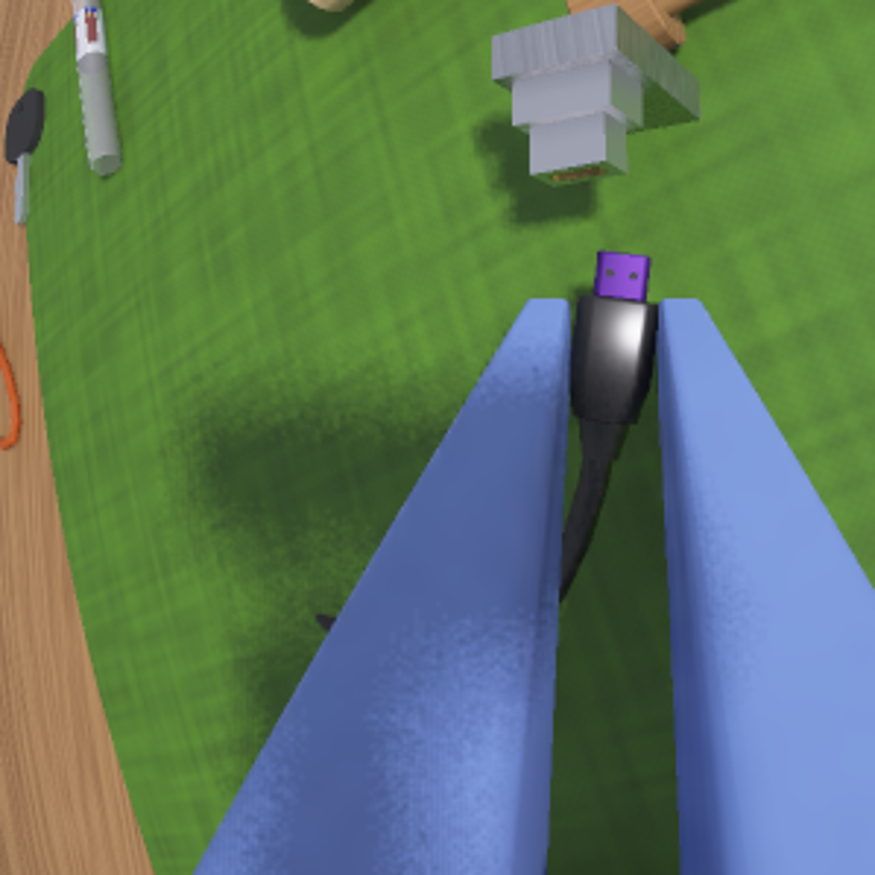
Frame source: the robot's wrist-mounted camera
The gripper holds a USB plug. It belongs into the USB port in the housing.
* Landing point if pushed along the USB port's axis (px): (622, 173)
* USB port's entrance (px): (578, 174)
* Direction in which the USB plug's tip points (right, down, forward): [0.12, -0.99, -0.05]
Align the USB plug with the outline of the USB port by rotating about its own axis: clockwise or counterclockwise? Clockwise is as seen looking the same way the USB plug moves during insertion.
Counterclockwise
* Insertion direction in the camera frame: [-0.02, -0.99, 0.12]
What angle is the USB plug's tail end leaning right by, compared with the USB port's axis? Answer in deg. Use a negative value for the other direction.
-8
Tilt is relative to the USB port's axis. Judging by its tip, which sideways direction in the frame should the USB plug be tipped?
Left
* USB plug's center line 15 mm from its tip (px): (613, 350)
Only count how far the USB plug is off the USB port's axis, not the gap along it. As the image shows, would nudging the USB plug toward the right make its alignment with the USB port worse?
Yes
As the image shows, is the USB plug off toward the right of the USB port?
Yes
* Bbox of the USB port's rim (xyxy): [552, 168, 605, 180]
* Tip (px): (624, 253)
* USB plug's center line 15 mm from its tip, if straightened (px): (627, 350)
